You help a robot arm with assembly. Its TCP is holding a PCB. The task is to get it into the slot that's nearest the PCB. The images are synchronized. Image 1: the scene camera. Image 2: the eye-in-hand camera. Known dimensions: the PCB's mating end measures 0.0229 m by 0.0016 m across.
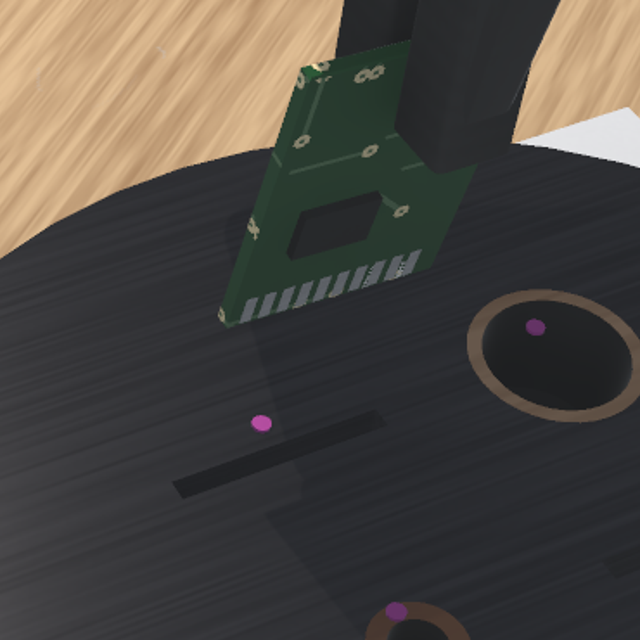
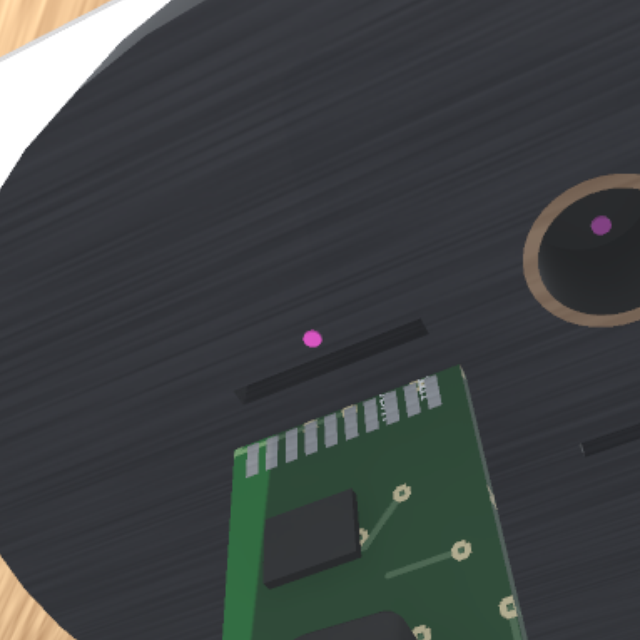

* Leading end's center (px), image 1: (325, 292)
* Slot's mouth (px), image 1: (281, 453)
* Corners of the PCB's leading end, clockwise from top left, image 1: (217, 317), (421, 257), (429, 269), (225, 329)
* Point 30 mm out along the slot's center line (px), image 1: (326, 238)
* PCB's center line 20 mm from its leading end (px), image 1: (380, 154)
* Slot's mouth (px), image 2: (329, 363)
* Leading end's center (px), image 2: (347, 411)
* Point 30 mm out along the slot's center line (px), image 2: (310, 592)
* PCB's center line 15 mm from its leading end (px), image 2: (358, 555)
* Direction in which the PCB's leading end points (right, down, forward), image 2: [-0.10, -0.59, 0.80]
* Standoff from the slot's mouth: 15.9 mm
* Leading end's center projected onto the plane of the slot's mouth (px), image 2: (352, 312)
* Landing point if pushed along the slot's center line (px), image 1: (302, 401)
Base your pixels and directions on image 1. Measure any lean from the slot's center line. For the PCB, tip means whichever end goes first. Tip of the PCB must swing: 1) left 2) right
2
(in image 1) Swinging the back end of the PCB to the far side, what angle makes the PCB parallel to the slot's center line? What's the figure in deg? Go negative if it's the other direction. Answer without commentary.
5
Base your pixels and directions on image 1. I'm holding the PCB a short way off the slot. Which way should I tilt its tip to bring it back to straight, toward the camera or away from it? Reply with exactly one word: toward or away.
toward
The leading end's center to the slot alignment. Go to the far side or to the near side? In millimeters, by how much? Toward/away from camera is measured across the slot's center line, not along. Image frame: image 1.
Near side, 7.4 mm
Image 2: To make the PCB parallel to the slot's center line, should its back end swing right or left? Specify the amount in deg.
Left, 5°
